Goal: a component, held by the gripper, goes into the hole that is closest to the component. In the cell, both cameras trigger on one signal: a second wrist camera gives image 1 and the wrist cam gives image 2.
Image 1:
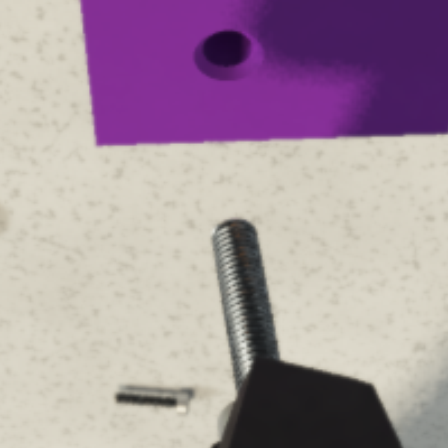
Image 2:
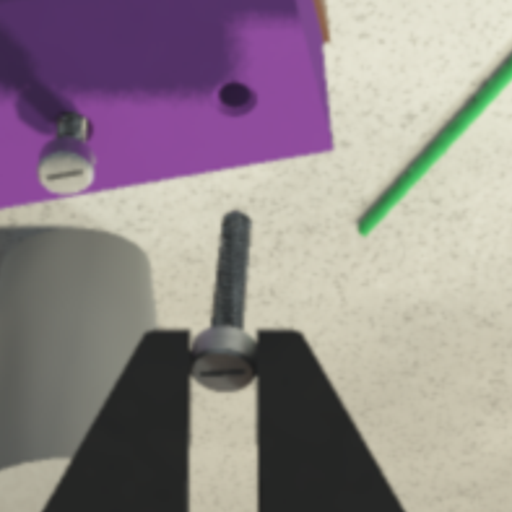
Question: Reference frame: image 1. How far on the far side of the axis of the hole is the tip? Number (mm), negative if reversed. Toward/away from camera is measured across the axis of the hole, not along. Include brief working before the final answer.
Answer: Image 1: tip at (233,232), hole at (228,56)
Image 2: tip at (236,220), hole at (234,99)
Let g be the gap along the axis, d the offset away from image 1's camera, and s the offset to the right in image 1
s ≈ -1.6 mm
In image 1 it looks 10.8 mm out along the axis: 0.71 g + 0.7 d + 0.01 s = 10.8
In image 2 it looks 0.1 mm across the axis (right is positive): 0.94 d - 0.34 s = 0.1
Solving: g = 15.7 mm, d = -0.5 mm
=> -0.5
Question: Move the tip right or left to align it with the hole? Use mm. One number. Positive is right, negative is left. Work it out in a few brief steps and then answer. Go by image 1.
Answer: Tip at (233,232), hole at (228,56)
Gap along the axis ≈ 15.6 mm
Pushed straight in, it lands at (204,53)
Its miss has a component of 23.5 px left
Scale that way ≈ 14.61 px/mm
Offset = 23.5 / 14.61 = 1.6 mm
=> 1.6
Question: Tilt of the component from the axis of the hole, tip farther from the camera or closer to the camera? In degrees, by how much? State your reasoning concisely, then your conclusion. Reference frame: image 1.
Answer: If it were straight, the component would be seen about 52° from end-on
It's seen about 48° from end-on
Its tail end leans 52 - 48 = 4° closer to the camera, so its tip points farther from the camera
=> 4° farther
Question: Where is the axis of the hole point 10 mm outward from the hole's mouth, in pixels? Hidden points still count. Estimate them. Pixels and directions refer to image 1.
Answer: (248,166)
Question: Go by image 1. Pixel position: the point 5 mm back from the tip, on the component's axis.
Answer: (244,292)
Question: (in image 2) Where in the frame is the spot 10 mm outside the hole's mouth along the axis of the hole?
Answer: (235,166)
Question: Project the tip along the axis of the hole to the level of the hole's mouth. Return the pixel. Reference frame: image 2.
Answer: (235,111)
